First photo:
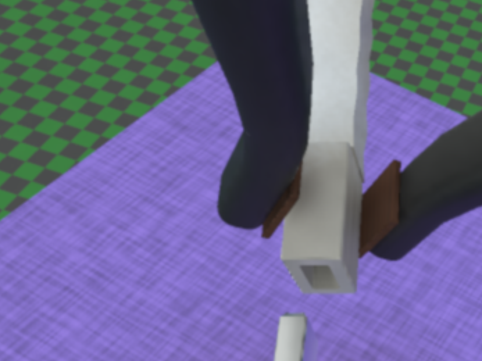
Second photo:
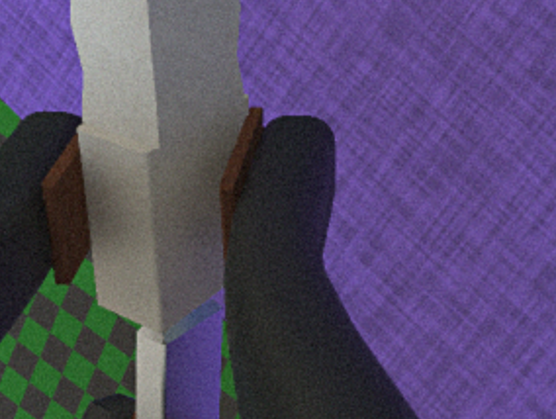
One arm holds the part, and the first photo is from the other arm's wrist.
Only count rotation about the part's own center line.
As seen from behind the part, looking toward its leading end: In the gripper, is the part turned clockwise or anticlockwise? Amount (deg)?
Clockwise, 31°

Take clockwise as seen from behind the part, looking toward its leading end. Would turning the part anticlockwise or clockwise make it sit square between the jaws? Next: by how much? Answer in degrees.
Anticlockwise, 31°

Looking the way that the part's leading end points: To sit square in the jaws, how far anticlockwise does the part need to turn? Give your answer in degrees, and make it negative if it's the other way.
31

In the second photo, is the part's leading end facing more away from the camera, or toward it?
Away
